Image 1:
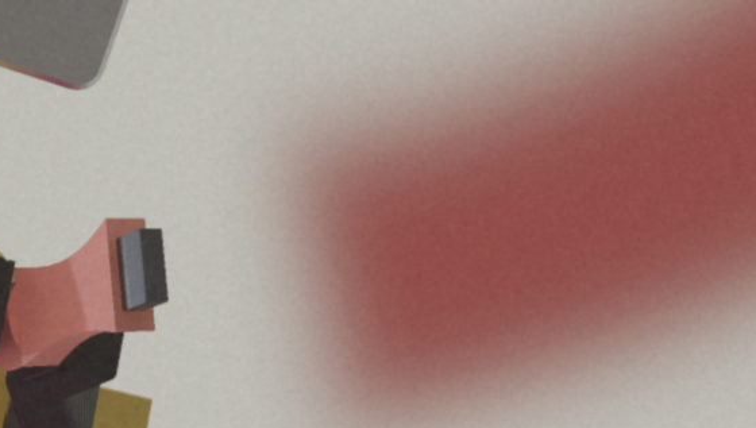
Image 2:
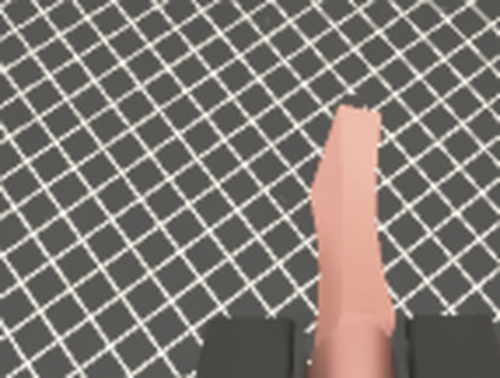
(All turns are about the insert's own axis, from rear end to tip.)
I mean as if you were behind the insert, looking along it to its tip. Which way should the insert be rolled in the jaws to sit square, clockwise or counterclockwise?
Counterclockwise
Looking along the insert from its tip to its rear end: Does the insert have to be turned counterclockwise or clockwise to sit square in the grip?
Clockwise
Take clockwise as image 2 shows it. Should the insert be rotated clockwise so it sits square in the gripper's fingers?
No
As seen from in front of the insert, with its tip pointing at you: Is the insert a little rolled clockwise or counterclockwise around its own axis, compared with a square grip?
Counterclockwise
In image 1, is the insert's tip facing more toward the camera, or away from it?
Toward
